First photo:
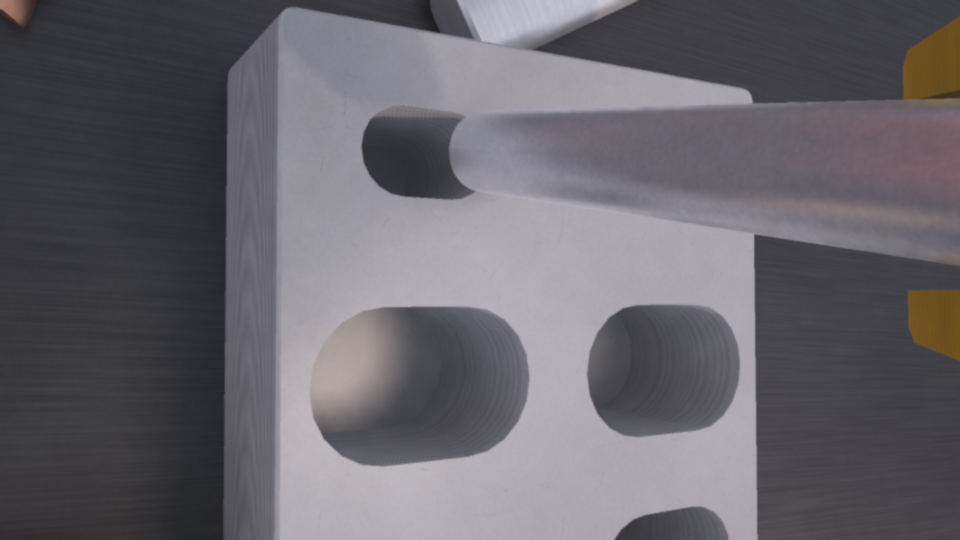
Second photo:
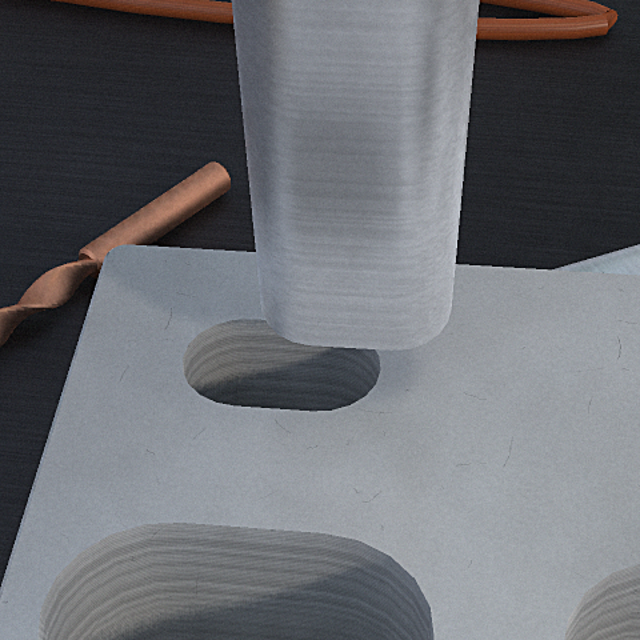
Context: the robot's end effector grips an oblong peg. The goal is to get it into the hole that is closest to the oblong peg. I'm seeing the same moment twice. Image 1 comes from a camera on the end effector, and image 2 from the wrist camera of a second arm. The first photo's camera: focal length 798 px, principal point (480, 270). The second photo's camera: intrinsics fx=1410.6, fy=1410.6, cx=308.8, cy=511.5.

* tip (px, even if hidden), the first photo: (505, 153)
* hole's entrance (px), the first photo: (428, 153)
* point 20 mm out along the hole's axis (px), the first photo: (471, 138)
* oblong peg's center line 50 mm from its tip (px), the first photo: (664, 163)
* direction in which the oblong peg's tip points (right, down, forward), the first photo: [-0.49, -0.16, 0.86]
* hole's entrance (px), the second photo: (281, 363)
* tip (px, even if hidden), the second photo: (355, 306)
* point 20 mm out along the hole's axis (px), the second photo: (277, 264)
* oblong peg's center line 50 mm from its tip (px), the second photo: (354, 45)
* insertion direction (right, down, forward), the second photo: [0.01, 0.65, 0.76]
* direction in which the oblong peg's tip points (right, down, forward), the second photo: [0.03, 0.50, 0.87]
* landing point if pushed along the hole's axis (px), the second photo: (354, 373)
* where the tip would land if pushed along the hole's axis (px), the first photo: (474, 162)

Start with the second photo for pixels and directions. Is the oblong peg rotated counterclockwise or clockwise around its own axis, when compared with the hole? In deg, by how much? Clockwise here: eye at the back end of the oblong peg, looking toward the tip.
0°

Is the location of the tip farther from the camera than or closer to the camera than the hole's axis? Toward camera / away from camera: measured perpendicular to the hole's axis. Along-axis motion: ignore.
closer

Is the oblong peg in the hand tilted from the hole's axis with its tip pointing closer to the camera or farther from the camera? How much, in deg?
farther, 11°

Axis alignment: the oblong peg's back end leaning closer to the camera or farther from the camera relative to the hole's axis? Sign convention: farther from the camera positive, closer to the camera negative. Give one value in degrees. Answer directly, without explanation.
-11

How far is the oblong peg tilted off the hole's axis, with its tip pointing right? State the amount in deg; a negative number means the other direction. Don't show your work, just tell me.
1

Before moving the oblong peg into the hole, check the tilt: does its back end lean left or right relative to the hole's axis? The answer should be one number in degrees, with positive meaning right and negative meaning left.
-1

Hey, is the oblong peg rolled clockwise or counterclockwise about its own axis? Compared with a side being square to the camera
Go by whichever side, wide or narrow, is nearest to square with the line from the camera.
clockwise

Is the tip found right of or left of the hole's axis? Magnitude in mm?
right, 11.6 mm

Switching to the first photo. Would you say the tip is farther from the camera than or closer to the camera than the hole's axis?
farther

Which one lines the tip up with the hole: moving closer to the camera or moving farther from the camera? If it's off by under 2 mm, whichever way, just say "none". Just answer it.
closer

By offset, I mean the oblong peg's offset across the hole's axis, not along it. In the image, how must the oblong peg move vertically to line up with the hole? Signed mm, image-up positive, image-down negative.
+5.2 mm

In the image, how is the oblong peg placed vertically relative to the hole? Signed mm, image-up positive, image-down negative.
-5.2 mm
